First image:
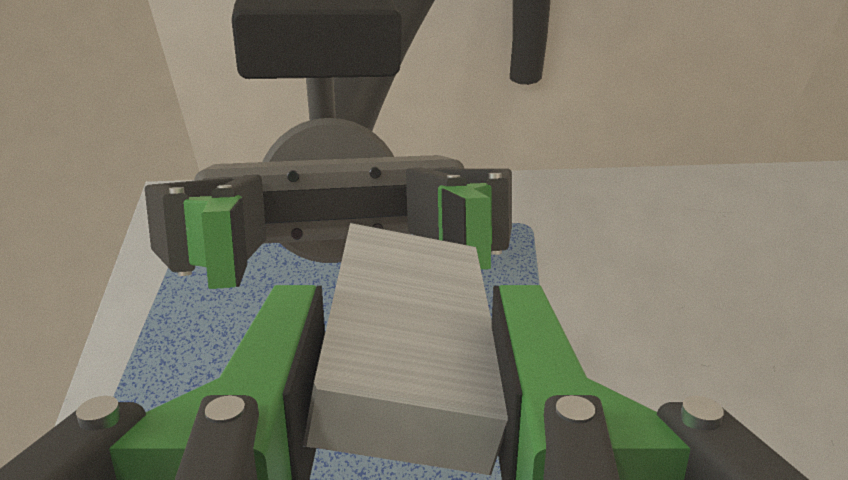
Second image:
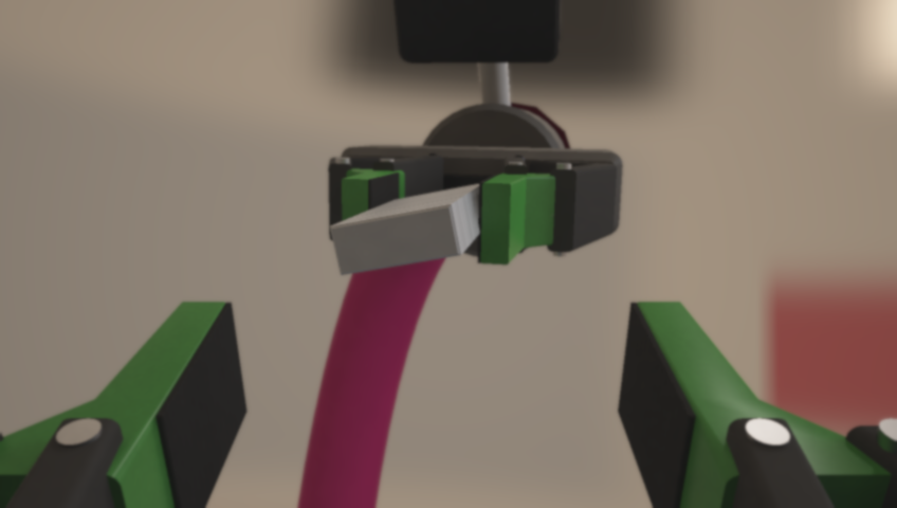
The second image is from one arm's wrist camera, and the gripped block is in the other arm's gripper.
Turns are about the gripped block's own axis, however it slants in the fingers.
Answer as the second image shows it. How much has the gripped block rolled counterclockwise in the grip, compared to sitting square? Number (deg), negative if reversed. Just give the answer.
12.2
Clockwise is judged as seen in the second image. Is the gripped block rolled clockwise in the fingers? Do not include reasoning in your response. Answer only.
No
